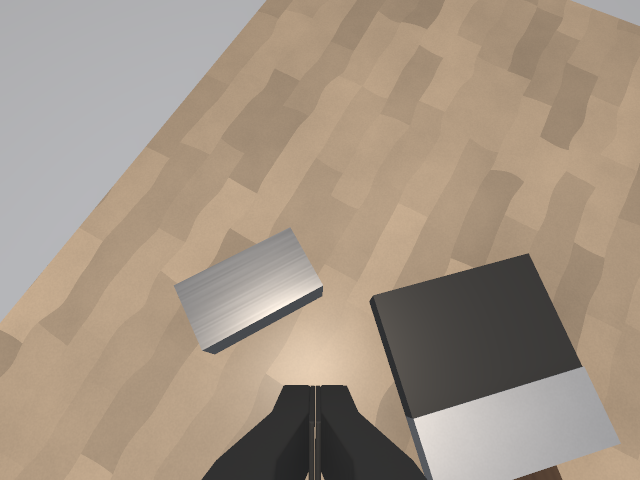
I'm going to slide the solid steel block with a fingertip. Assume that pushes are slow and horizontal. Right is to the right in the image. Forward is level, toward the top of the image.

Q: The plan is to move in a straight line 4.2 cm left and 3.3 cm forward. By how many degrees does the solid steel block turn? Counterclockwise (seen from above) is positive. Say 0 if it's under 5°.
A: -40

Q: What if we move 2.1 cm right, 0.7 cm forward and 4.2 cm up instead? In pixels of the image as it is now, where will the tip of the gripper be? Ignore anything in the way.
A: (395, 392)
